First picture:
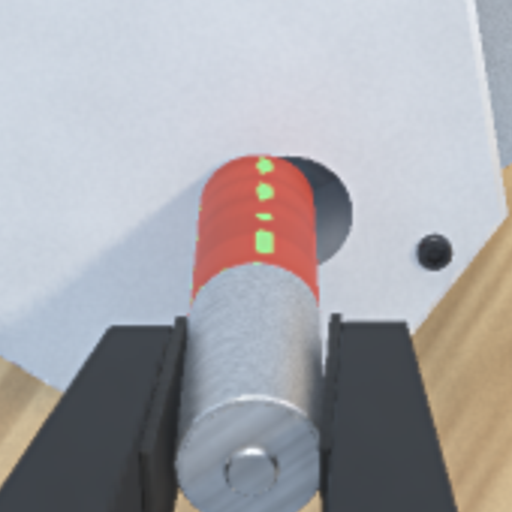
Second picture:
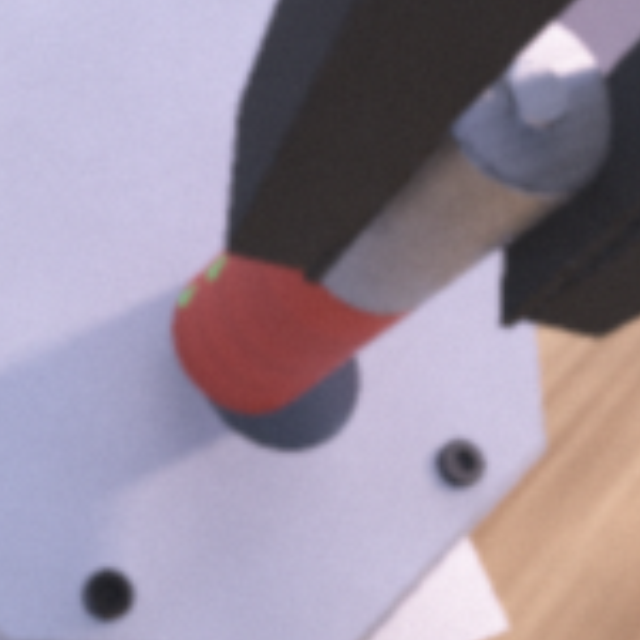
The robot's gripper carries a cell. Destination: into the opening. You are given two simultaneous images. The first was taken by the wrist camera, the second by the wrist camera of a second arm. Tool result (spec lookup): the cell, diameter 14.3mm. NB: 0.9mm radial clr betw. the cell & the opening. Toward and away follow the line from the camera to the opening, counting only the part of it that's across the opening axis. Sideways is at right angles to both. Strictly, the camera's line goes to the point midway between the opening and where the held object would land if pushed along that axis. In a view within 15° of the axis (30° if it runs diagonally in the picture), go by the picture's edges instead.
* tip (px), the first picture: (256, 204)
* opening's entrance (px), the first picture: (289, 214)
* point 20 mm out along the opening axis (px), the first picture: (280, 296)
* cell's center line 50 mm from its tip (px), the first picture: (251, 465)
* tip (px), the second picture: (242, 339)
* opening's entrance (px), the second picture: (279, 369)
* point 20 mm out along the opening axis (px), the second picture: (367, 281)
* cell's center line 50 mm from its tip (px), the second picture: (530, 99)
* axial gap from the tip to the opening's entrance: 0.0006 m
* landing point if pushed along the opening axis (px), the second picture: (240, 342)
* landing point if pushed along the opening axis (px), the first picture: (257, 202)
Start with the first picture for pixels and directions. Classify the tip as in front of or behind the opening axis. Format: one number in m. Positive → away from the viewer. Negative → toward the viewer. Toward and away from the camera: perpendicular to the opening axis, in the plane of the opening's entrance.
-0.0011
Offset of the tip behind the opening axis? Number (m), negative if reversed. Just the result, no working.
-0.0011
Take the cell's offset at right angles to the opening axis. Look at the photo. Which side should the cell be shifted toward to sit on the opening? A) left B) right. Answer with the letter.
B
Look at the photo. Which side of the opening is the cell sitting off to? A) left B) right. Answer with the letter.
A
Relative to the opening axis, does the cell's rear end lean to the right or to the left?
right
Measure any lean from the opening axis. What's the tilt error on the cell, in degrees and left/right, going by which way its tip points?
4° left
